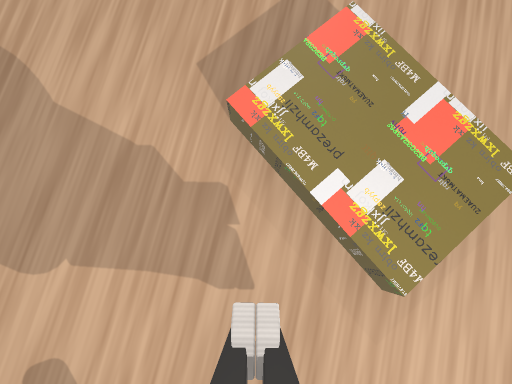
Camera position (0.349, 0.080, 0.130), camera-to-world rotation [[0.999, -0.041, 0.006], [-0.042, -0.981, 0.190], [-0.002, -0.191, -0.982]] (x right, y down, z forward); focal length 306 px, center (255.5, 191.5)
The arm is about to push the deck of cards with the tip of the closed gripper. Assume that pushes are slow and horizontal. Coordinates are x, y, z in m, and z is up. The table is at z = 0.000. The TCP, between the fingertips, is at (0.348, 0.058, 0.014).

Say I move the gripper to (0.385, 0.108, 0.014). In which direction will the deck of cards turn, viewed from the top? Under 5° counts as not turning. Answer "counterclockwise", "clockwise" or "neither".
neither

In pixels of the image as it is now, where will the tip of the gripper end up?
(346, 175)

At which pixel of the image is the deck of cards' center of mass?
(367, 143)

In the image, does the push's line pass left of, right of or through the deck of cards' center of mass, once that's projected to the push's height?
Through it

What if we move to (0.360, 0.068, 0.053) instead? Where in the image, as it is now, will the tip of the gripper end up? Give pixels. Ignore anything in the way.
(306, 300)

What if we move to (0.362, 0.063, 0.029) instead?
(299, 304)

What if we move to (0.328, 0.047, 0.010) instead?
(202, 346)
